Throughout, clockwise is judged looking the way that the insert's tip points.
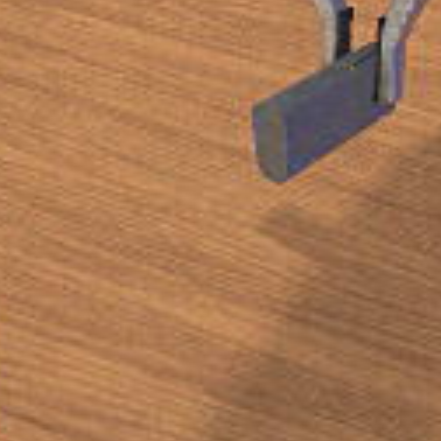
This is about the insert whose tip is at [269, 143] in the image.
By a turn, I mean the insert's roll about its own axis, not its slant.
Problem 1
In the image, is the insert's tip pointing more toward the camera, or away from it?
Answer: toward
